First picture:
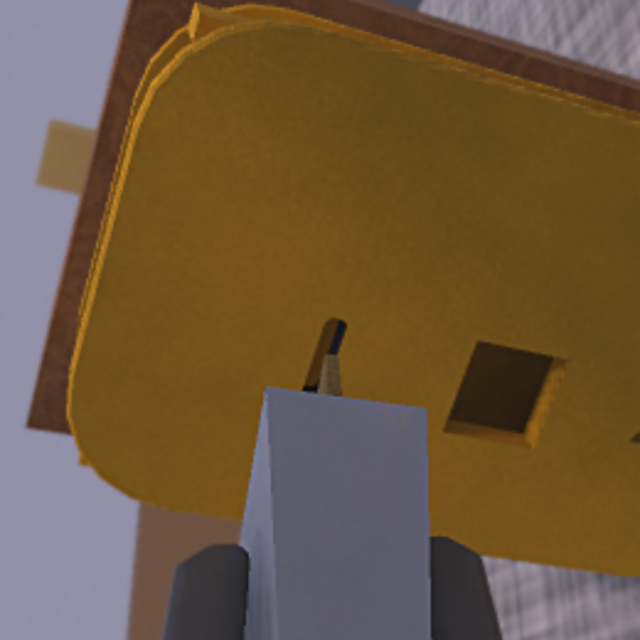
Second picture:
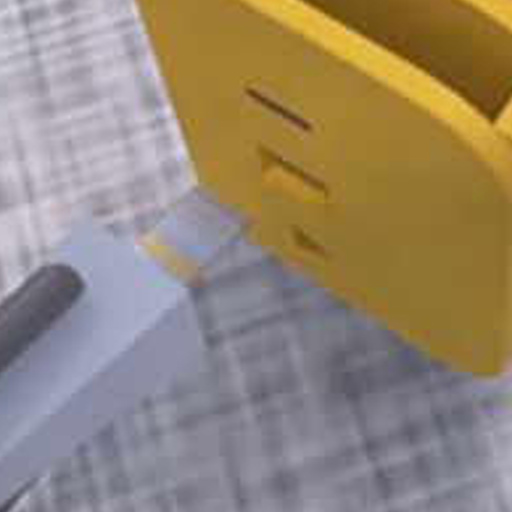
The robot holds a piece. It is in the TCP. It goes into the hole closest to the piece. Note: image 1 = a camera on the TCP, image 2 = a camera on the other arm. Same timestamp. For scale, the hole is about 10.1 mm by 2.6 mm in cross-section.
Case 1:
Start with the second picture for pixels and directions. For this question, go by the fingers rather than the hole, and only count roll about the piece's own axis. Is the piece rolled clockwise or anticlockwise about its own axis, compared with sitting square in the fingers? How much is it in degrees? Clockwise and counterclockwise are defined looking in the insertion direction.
clockwise, 11°
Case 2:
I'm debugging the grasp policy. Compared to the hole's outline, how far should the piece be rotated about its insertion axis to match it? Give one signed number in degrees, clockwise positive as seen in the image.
8°
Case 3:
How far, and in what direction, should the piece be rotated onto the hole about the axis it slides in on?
8 degrees clockwise
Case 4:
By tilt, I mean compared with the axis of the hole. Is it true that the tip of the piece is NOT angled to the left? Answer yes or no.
yes
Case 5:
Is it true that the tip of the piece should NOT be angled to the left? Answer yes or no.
no
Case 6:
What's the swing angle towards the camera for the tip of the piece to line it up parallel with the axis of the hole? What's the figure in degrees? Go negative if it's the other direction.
6
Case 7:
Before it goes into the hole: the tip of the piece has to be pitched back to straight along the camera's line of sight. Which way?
Toward the lens
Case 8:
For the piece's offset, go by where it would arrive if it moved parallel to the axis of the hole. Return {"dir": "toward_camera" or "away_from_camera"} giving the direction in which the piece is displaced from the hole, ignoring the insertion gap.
{"dir": "toward_camera"}
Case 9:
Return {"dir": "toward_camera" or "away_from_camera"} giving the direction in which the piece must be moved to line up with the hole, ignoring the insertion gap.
{"dir": "away_from_camera"}
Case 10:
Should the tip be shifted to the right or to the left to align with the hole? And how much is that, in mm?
left, 1.9 mm
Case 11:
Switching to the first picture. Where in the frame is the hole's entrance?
(324, 359)
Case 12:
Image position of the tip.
(324, 393)
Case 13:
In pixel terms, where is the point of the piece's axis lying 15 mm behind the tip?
(328, 502)
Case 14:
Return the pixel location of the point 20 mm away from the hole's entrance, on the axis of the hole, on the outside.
(365, 466)
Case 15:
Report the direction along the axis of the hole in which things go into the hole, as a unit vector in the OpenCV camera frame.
[-0.18, -0.31, 0.93]
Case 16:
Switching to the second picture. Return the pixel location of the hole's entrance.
(278, 109)
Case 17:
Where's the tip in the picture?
(226, 203)
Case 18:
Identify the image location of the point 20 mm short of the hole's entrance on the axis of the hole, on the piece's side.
(179, 237)
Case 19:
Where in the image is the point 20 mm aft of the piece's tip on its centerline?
(102, 323)
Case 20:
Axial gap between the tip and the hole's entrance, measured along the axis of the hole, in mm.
14.6 mm
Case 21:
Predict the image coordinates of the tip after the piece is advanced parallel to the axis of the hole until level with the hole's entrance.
(298, 109)
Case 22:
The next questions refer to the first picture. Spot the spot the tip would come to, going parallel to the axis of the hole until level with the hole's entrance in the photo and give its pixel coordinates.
(299, 324)
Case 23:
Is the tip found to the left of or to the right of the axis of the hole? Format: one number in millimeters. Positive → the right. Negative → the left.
-1.2
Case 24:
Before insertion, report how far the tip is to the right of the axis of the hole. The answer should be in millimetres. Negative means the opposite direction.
-1.2
